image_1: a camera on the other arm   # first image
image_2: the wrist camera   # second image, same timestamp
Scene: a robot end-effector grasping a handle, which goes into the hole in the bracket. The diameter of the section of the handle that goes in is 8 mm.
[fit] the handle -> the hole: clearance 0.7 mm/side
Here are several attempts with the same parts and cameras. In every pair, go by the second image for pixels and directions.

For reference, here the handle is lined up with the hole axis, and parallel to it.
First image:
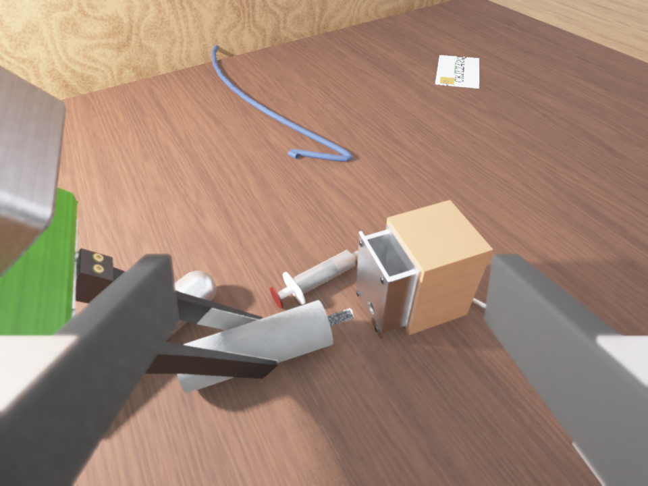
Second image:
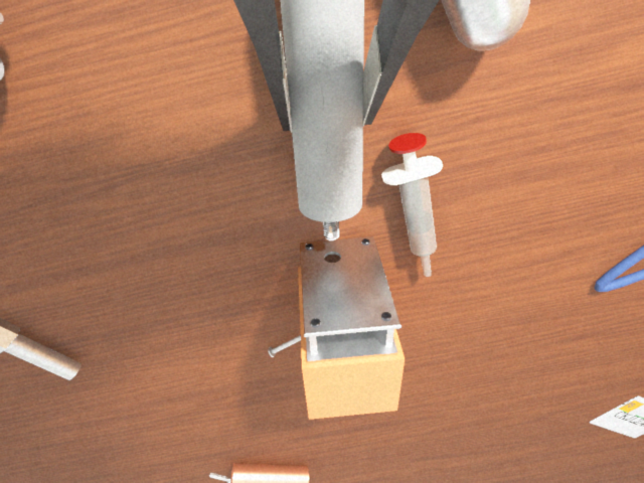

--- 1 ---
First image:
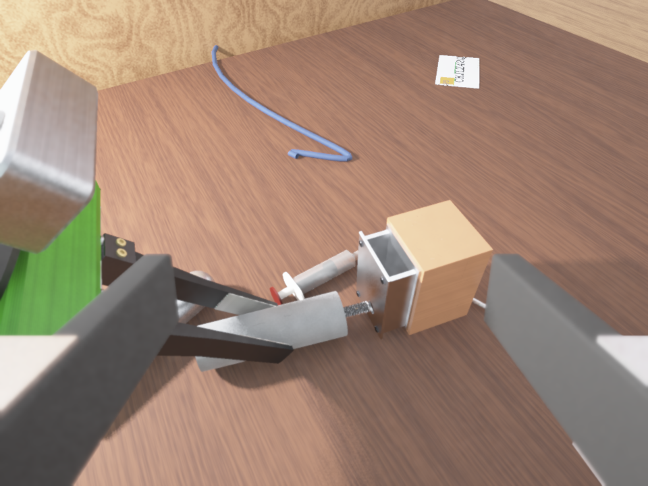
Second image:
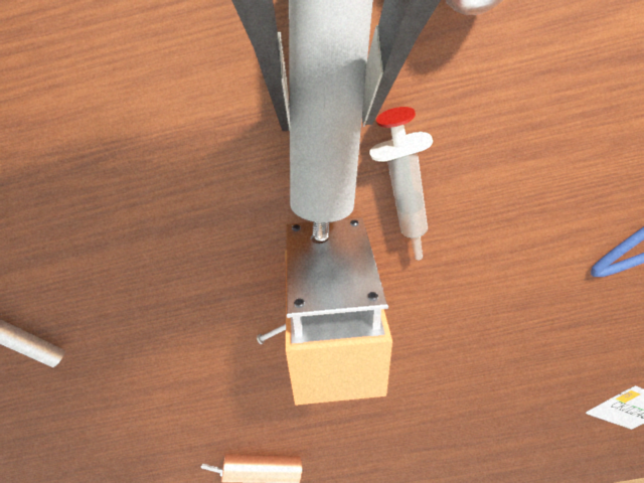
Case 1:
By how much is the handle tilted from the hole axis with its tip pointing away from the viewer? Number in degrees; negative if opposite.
-0.4
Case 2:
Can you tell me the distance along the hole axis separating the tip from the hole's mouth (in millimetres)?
2 mm

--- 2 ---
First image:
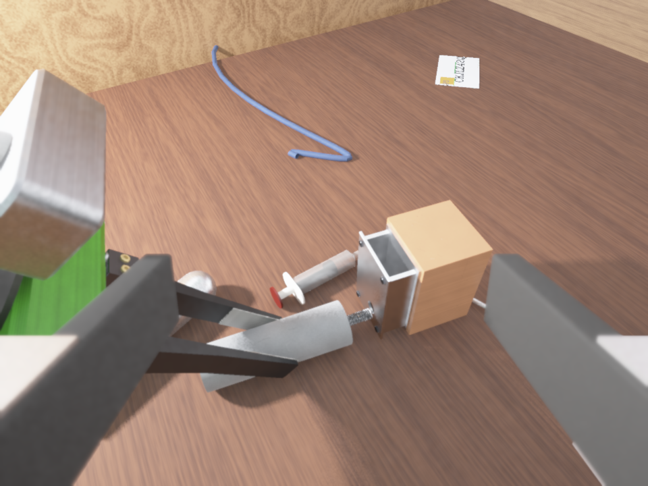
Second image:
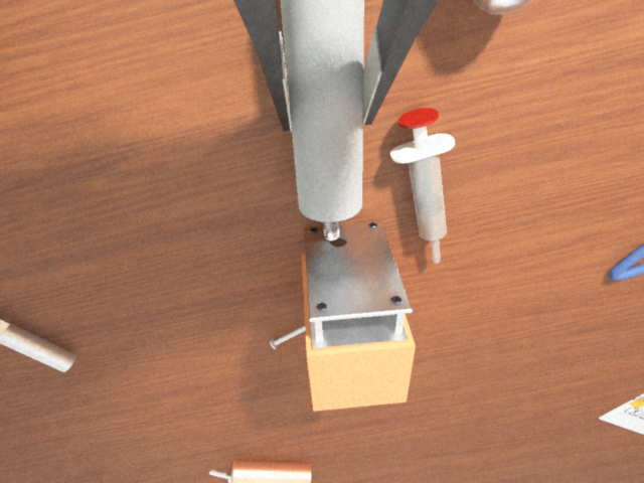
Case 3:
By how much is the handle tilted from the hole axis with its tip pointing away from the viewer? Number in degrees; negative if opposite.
0.0
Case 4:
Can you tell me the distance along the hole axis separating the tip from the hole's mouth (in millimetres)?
2 mm

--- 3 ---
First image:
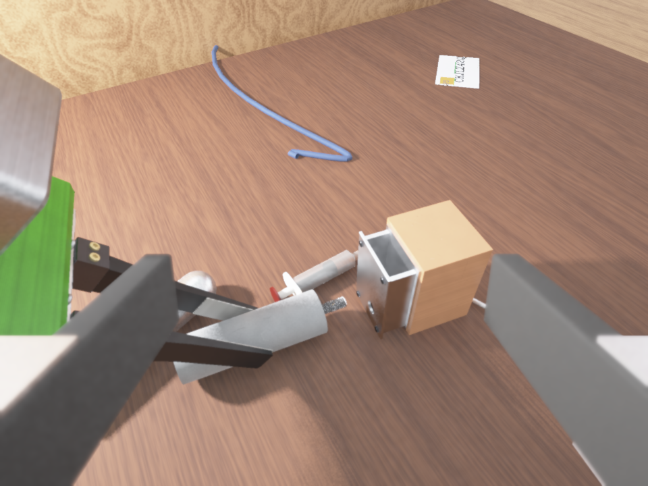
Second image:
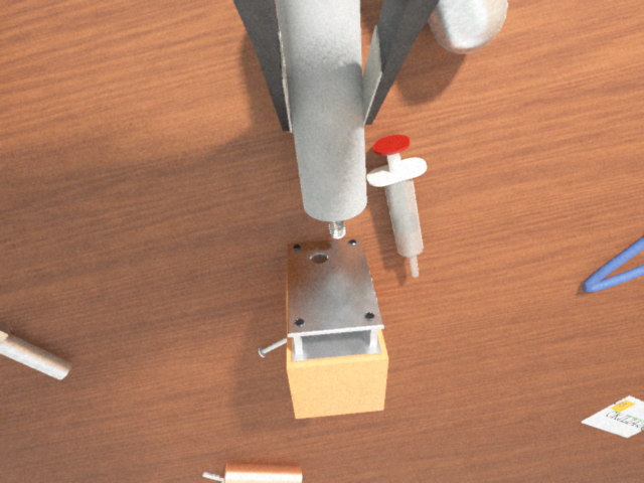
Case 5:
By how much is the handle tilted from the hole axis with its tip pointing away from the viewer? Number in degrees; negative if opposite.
1.2
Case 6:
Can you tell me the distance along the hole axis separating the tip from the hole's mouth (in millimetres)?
16 mm
